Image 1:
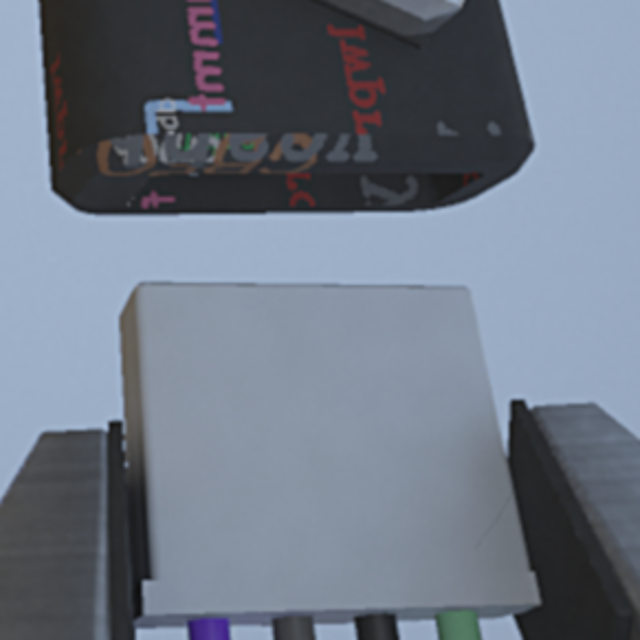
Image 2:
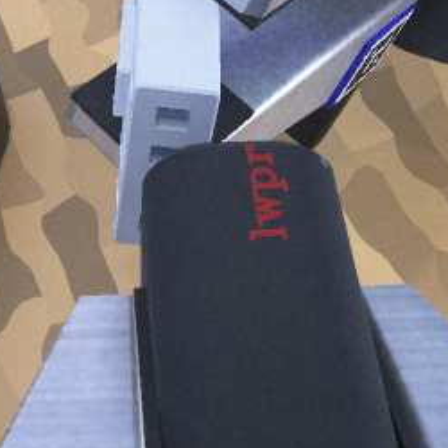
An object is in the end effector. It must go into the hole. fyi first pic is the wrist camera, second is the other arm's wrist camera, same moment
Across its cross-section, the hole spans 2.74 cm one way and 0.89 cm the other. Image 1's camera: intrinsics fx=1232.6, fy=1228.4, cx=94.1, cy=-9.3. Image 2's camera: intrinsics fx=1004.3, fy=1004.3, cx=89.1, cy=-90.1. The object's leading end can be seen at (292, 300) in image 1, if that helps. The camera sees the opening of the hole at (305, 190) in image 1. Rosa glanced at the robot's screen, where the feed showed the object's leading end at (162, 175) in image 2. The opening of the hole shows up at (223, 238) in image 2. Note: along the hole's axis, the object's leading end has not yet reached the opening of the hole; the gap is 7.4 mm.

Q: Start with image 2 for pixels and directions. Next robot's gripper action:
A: Swing the object's rear end 6° left and 5° closer to the camera, pivoting on its leading end. Turn it 5° clockwise, as seen from its rear end. Shift the object 5 mm right. Then push it straight in.
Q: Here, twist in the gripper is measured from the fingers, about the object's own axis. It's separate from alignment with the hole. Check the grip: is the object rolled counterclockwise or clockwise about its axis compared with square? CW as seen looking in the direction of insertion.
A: Clockwise
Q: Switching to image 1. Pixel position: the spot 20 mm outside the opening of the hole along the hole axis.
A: (348, 460)
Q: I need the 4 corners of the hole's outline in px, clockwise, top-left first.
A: (154, 173), (489, 172), (434, 204), (122, 208)
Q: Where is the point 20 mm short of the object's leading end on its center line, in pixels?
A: (328, 575)
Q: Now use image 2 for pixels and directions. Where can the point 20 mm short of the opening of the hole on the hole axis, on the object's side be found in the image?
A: (201, 76)
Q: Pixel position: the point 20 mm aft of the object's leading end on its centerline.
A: (167, 36)
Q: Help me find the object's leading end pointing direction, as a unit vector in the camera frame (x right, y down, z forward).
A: [-0.09, 0.62, -0.78]
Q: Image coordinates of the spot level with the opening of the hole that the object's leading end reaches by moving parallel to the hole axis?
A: (168, 240)
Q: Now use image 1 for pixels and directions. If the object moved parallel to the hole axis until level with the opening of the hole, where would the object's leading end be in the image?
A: (279, 209)
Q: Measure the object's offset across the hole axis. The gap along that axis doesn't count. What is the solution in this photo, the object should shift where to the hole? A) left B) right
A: B
